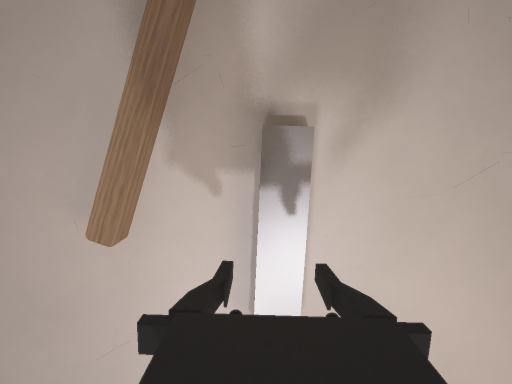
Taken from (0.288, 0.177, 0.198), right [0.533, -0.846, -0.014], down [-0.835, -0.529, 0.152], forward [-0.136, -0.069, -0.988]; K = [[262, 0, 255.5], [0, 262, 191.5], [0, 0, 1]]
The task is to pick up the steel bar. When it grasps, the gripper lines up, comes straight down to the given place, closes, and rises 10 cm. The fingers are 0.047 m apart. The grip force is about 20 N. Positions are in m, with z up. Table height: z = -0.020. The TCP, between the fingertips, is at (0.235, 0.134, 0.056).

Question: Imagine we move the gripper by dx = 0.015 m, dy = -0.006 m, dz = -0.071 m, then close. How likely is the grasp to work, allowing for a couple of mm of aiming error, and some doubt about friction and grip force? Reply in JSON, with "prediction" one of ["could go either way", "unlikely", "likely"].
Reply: {"prediction": "could go either way"}
